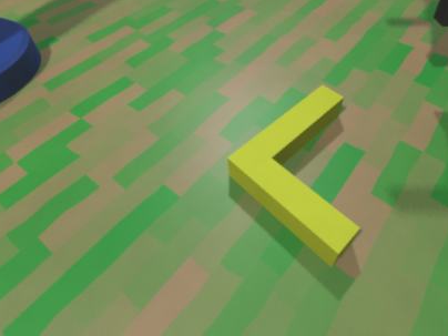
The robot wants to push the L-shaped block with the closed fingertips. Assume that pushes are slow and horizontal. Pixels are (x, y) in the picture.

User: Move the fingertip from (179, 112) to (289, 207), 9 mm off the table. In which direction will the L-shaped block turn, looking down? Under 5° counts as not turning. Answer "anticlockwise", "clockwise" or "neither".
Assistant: anticlockwise
